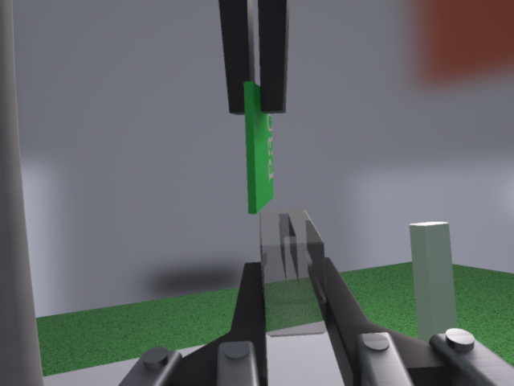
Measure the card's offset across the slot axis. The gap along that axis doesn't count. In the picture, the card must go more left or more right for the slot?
More right

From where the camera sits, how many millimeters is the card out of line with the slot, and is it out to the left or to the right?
6 mm, to the left

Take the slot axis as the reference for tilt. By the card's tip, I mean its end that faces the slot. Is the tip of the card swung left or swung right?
It's swung left.
